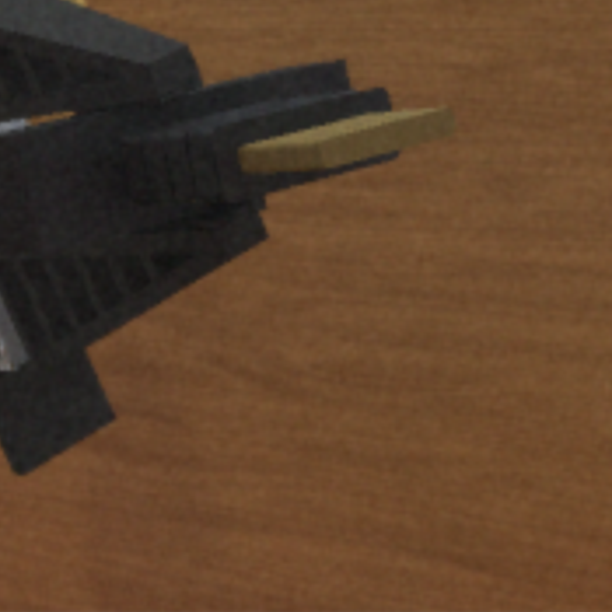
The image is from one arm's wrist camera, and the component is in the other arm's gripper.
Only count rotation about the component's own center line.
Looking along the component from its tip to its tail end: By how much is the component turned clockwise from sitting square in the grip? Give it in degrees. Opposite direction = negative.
+12.7
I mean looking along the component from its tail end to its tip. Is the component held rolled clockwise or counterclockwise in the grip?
counterclockwise
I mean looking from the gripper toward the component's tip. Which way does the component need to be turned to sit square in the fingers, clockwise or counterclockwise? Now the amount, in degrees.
clockwise, 12.7 degrees
